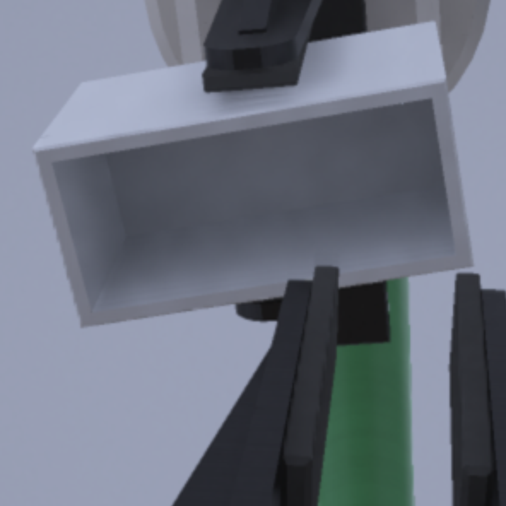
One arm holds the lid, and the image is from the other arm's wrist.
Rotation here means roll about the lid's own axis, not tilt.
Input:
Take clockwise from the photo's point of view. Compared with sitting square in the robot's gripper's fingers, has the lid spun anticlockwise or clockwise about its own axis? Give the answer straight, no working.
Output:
Anticlockwise
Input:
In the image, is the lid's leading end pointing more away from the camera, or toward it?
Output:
Toward
